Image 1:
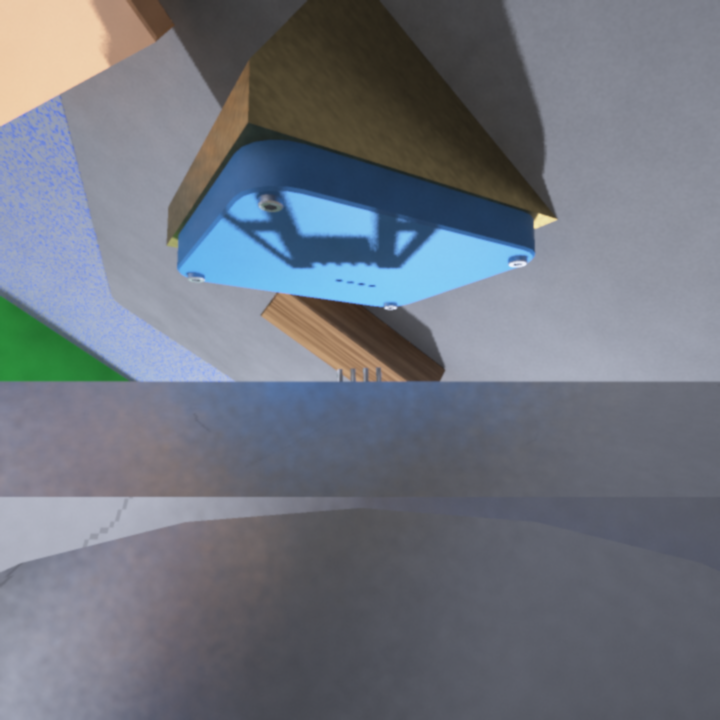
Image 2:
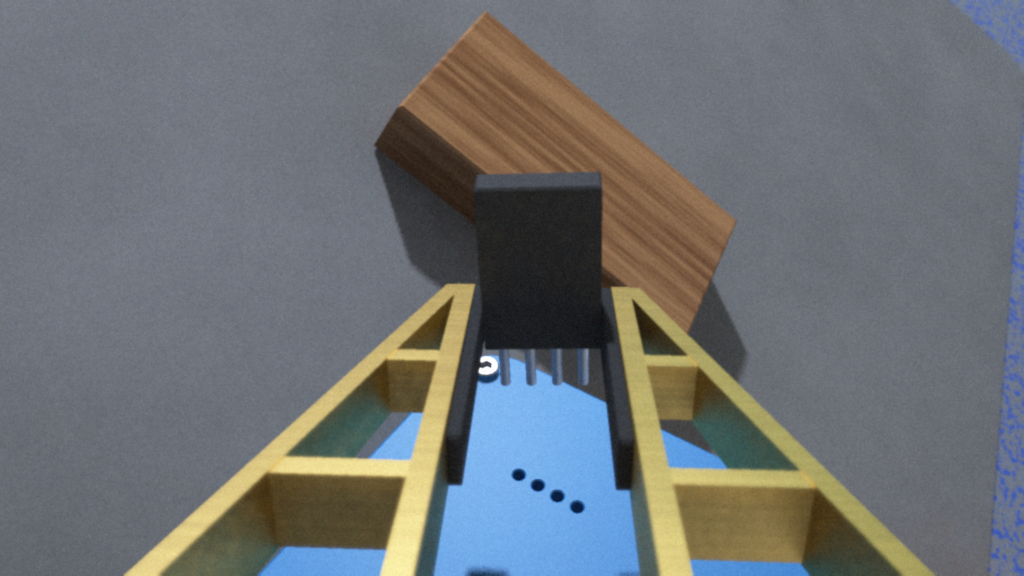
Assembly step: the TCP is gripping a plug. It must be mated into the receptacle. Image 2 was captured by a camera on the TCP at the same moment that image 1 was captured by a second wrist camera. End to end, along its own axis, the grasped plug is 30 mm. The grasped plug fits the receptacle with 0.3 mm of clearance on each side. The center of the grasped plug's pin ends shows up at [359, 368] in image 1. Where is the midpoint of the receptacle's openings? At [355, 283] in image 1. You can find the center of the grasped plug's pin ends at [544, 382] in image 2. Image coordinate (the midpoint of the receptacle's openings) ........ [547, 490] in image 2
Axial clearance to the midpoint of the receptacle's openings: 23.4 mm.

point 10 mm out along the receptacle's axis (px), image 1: [355, 319]
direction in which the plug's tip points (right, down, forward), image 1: [-0.04, -1.00, -0.08]
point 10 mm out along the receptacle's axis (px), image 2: [548, 451]
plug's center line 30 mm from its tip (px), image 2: [537, 179]
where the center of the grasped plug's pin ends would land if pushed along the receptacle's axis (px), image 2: [541, 481]
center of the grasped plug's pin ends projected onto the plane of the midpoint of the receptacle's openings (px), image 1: [359, 284]
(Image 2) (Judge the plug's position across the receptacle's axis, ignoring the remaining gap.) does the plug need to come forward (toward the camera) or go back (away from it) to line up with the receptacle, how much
forward, 1.6 mm
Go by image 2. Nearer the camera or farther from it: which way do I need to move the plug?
Nearer the camera.
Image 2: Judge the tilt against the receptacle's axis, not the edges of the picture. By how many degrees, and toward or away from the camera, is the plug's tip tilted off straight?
12 degrees, toward the camera.
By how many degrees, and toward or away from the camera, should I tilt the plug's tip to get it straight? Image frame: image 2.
12 degrees, away from the camera.
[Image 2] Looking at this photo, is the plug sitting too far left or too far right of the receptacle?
It's sitting too far left.
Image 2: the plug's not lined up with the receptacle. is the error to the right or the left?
to the left
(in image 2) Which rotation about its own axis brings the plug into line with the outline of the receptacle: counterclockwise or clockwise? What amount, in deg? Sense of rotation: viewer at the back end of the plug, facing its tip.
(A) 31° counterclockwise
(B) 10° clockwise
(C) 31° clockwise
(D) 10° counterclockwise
C
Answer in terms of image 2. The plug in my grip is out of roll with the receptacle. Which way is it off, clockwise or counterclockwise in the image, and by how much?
Counterclockwise, by 31°.
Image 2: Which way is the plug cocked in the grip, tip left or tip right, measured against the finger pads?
right
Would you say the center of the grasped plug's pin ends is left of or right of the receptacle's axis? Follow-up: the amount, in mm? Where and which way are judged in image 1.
right, 0.9 mm
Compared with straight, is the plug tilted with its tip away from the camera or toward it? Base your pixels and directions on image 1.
It's tilted with its tip toward the camera.
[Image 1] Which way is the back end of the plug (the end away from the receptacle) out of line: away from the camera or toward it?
Away from the camera
